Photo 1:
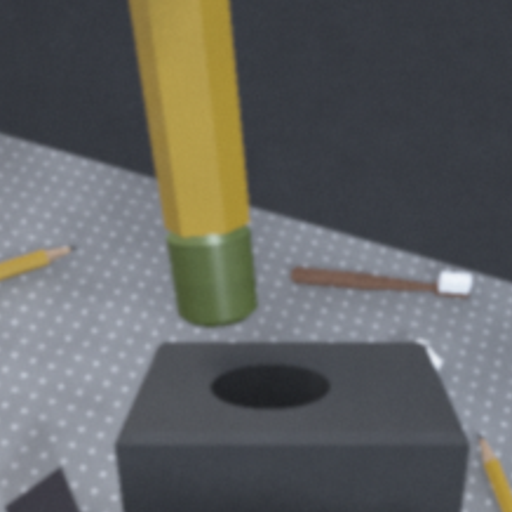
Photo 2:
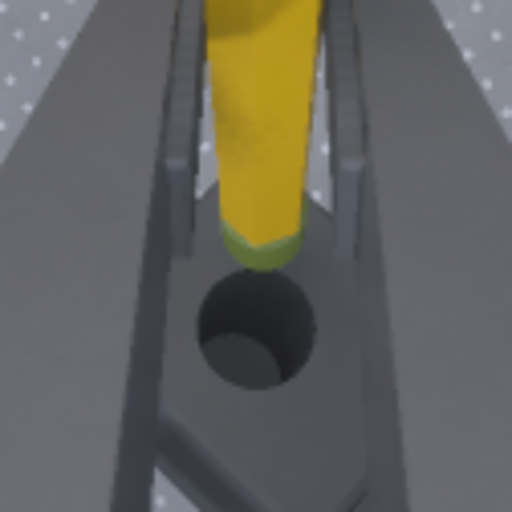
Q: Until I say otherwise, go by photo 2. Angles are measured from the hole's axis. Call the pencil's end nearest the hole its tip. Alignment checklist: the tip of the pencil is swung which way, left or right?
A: right
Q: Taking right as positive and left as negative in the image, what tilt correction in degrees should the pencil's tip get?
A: -5°
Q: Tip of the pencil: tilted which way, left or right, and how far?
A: 5° to the right
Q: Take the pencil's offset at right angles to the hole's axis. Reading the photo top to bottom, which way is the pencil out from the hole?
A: Toward the top
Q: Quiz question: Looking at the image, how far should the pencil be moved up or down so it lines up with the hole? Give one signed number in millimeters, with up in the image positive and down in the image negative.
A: -11.1 mm
